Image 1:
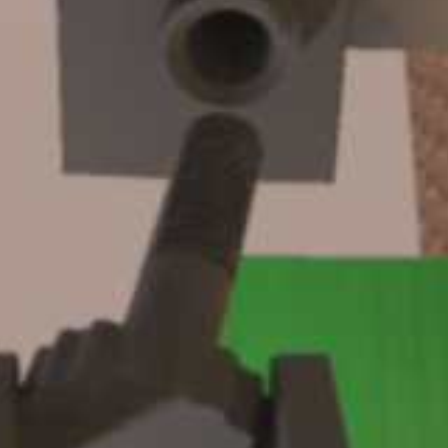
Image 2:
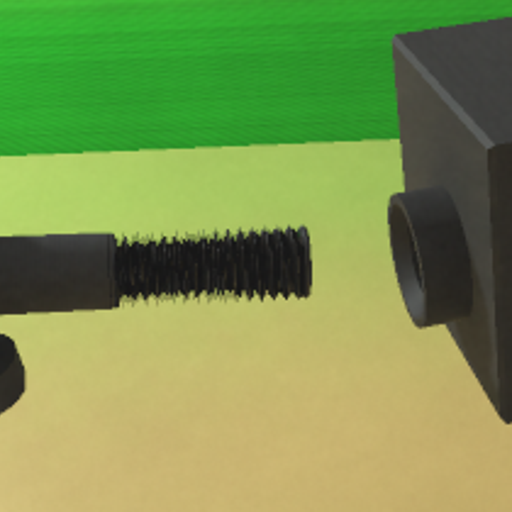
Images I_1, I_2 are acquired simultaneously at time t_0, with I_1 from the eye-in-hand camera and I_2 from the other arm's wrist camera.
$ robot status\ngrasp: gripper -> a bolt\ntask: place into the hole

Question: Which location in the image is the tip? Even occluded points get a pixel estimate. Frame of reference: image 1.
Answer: [223, 143]
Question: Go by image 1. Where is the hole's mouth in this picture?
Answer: [227, 55]
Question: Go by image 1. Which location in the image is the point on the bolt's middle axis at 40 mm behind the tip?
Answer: [153, 395]
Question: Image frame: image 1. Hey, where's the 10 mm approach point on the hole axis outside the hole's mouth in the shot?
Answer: [225, 98]
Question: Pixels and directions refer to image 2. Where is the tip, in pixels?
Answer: [307, 261]
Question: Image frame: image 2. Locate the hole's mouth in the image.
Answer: [406, 261]
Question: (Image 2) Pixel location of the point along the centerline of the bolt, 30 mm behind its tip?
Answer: [66, 272]
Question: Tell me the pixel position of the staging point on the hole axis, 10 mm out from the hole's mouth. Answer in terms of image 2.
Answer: [330, 276]
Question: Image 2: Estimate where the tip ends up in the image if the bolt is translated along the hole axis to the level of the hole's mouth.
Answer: [396, 244]
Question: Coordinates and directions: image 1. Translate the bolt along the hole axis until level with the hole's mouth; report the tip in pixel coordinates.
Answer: [225, 89]
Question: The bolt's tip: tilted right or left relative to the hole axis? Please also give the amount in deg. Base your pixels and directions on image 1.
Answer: right, 8 degrees
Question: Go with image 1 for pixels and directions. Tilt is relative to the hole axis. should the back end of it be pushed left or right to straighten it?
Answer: right
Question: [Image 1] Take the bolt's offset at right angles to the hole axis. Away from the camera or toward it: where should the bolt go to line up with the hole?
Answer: Toward it
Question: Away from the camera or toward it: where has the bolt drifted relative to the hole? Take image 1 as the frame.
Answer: Away from it
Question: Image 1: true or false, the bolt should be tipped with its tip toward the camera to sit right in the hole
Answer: false
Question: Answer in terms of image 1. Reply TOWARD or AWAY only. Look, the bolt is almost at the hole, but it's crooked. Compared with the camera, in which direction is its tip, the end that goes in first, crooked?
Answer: TOWARD
